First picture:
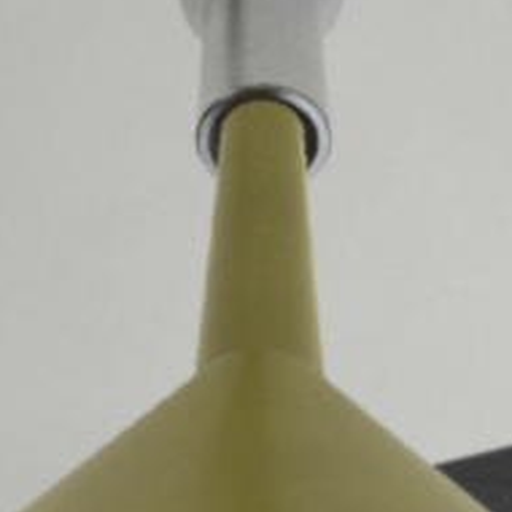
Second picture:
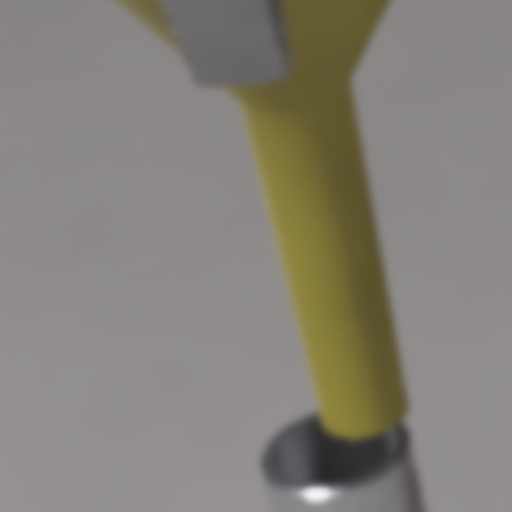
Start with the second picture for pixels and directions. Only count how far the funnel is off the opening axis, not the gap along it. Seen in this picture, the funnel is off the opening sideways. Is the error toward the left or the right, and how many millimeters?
Toward the right, 4 mm

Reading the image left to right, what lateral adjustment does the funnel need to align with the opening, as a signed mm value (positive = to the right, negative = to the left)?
-4 mm

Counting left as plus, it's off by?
-4 mm
